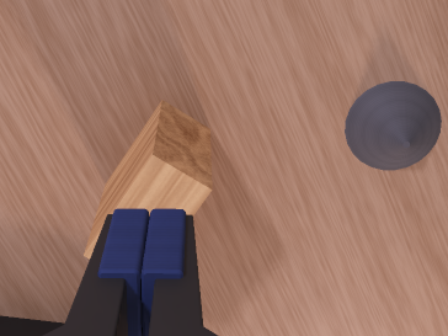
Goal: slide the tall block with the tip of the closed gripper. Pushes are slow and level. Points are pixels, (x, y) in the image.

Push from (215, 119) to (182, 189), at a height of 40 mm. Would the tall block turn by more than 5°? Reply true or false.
true
